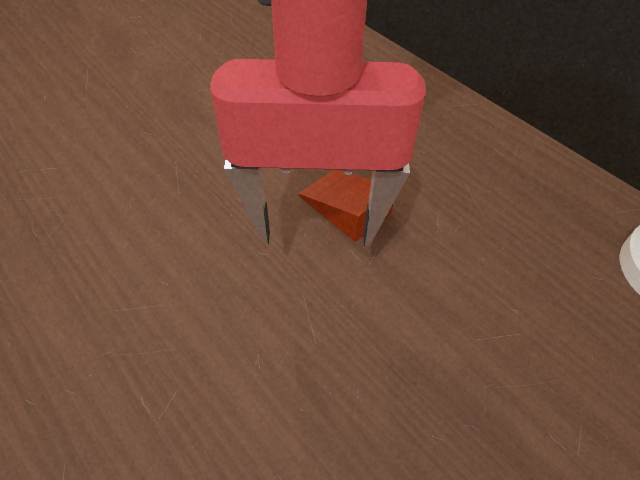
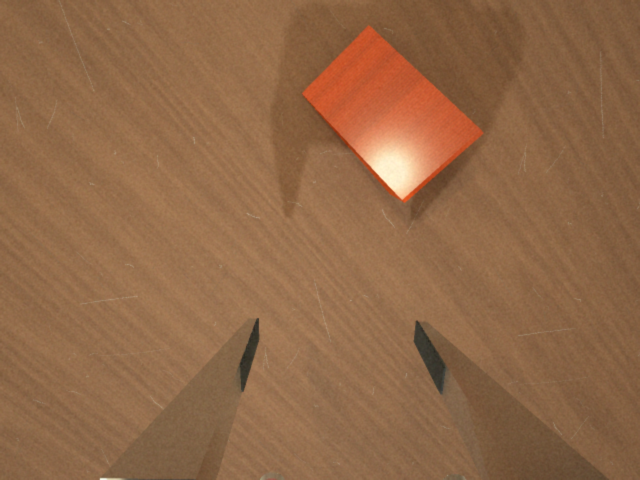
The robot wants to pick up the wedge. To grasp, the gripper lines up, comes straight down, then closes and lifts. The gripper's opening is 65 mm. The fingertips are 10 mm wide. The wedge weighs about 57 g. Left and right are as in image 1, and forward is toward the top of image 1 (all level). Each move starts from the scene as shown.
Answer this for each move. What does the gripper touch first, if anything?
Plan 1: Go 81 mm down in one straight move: The table
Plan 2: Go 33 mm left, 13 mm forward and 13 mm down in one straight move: Nothing
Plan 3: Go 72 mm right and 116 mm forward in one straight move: Nothing
